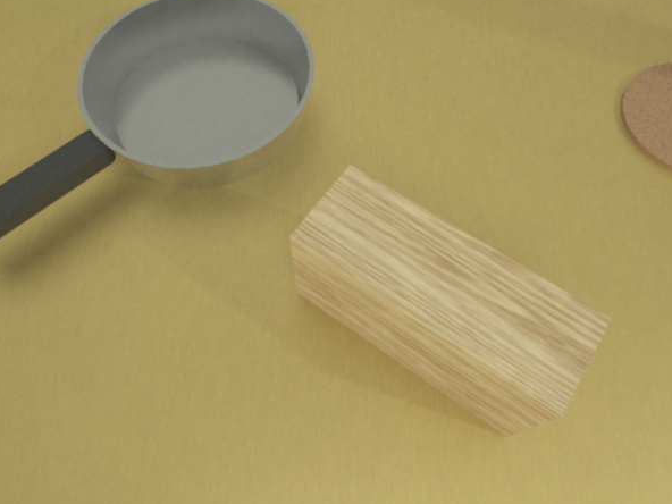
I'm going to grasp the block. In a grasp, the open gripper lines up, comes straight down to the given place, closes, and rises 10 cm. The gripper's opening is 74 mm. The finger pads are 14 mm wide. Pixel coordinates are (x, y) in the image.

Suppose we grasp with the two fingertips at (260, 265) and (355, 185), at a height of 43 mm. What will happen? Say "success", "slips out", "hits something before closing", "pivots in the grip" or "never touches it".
slips out
